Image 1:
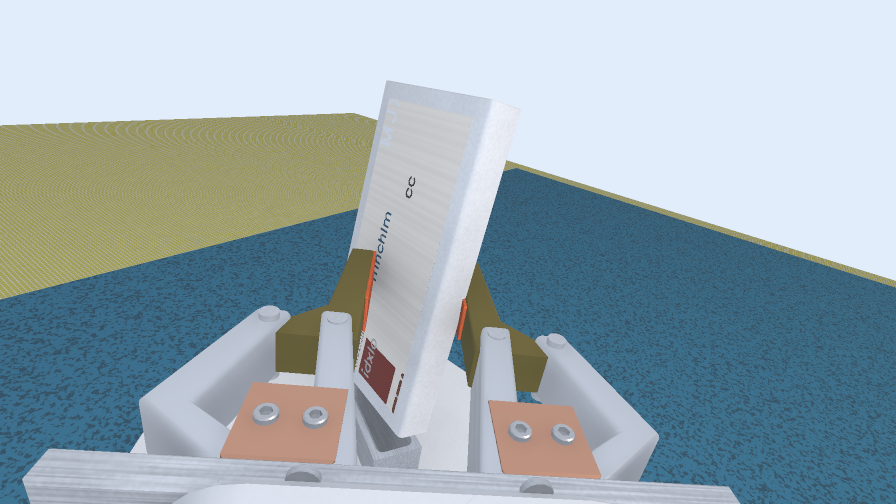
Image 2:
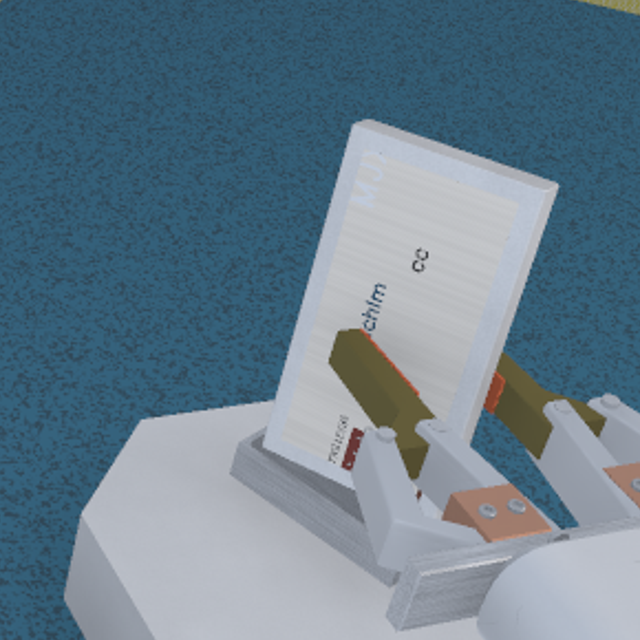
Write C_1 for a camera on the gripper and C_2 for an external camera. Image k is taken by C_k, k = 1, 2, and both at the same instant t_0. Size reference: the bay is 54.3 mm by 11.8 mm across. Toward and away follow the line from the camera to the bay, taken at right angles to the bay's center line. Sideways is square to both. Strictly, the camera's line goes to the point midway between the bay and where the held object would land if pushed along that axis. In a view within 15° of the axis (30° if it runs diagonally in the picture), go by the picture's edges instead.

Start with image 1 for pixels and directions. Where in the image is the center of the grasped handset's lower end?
x=372, y=386
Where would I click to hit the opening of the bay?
x=368, y=390
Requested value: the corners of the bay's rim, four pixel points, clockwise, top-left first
x=332, y=347, x=361, y=343, x=413, y=443, x=378, y=453
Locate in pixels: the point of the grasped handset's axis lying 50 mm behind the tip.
x=407, y=248
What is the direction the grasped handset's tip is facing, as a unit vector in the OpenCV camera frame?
[-0.26, 0.93, 0.26]
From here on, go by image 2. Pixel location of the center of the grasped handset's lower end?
x=351, y=480
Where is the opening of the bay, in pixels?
x=333, y=486
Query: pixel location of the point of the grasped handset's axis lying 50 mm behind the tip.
x=401, y=319
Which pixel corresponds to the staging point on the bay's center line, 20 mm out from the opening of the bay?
x=351, y=432
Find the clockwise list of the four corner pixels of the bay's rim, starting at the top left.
x=247, y=443, x=272, y=429, x=424, y=531, x=399, y=548
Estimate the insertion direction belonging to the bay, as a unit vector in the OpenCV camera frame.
[-0.11, 0.80, 0.59]
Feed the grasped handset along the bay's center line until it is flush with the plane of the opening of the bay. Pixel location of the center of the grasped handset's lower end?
x=345, y=497
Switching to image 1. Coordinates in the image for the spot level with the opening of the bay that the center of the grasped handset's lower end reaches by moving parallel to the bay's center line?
x=370, y=400
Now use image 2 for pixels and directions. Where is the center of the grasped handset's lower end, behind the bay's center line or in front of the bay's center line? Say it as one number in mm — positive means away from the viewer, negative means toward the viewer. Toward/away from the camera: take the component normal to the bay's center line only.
-3
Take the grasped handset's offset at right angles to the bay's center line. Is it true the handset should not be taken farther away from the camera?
No
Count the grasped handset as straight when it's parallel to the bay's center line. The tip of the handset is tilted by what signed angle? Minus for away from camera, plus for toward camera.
+11°
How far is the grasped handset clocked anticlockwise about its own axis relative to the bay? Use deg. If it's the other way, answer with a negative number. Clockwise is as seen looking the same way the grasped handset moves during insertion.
8
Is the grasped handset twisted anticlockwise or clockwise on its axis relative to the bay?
anticlockwise
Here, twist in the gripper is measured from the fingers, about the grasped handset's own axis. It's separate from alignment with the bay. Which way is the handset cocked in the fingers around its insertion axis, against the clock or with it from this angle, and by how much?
Against the clock, 32°
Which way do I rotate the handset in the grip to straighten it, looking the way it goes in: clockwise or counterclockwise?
clockwise
